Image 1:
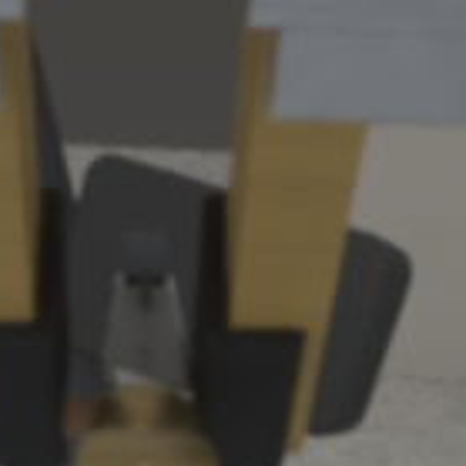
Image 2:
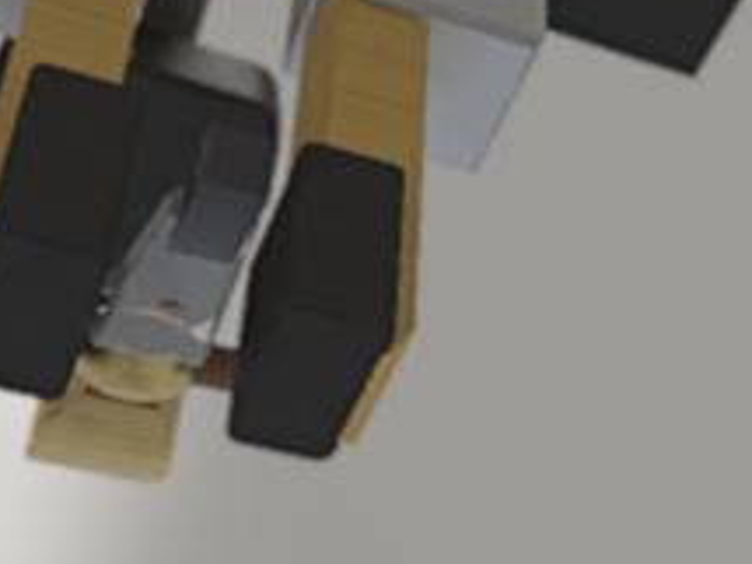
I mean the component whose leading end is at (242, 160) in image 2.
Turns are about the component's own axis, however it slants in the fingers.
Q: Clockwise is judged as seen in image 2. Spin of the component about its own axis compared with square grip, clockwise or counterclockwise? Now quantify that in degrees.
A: 1 deg counterclockwise

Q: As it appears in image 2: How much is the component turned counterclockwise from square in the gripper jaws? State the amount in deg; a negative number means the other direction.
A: 1
